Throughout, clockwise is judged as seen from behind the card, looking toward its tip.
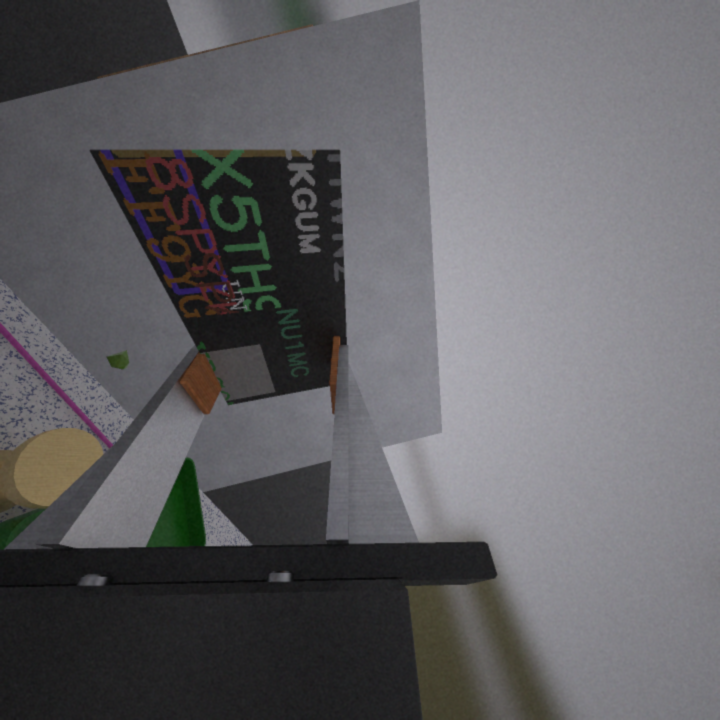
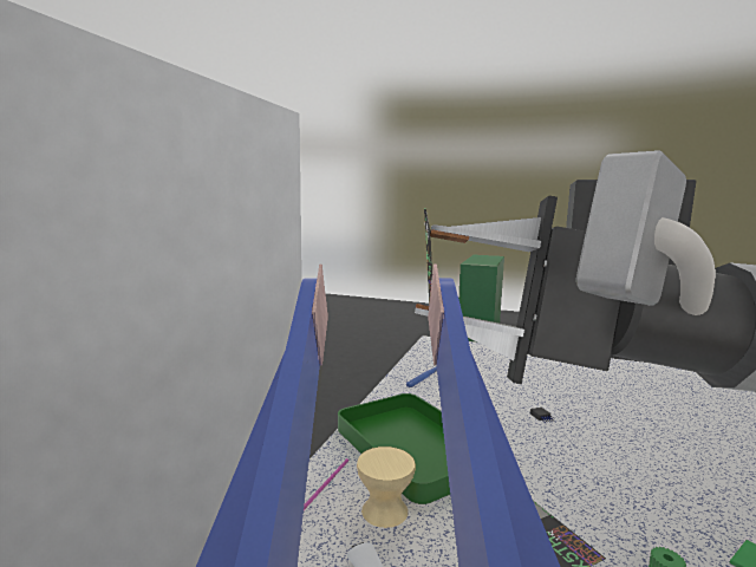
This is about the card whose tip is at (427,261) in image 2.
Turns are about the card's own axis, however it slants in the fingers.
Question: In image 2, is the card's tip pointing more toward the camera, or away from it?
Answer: Toward

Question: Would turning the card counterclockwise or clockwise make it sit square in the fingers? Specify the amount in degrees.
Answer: Counterclockwise, 14°

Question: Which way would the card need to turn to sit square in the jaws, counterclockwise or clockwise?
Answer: Counterclockwise
